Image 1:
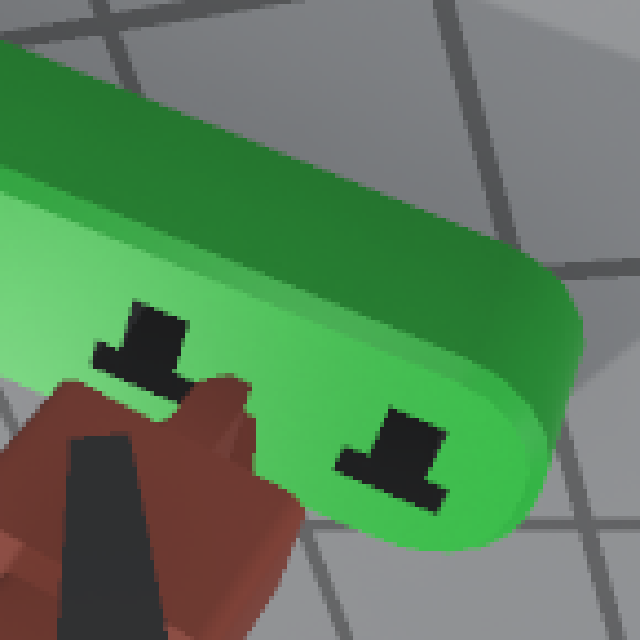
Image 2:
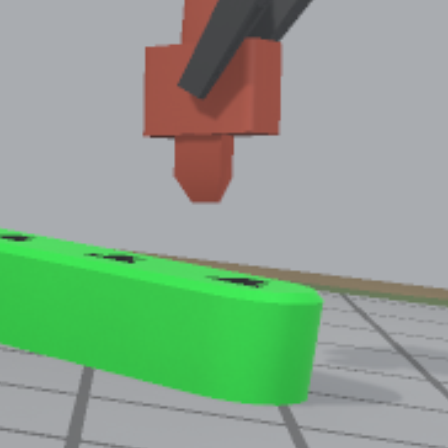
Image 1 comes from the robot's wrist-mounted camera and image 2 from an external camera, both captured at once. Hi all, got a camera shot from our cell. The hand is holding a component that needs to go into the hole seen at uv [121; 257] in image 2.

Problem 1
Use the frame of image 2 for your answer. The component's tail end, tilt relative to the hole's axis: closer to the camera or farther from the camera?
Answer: Farther
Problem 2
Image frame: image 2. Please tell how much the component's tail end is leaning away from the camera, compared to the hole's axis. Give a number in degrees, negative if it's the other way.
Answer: 3.8
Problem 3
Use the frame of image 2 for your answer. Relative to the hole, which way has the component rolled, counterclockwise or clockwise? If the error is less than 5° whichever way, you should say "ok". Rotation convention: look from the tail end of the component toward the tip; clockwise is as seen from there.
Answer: ok
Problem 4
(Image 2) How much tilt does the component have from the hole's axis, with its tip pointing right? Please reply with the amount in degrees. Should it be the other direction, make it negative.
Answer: 6.8
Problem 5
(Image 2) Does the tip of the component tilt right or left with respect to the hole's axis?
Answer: Right
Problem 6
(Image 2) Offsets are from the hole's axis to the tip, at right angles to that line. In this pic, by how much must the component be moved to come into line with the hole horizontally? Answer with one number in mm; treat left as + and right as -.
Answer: +13.9 mm
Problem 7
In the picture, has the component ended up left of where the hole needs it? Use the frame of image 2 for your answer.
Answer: No
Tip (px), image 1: [235, 397]
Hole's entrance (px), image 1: [150, 350]
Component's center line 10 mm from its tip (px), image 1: [180, 470]
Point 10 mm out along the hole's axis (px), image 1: [111, 420]
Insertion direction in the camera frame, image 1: [0.37, -0.63, 0.68]
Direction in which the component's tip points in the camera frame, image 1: [0.49, -0.58, 0.65]
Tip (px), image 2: [208, 202]
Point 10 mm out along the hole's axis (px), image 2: [128, 203]
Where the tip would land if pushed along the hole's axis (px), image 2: [199, 265]
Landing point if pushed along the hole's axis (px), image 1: [277, 312]
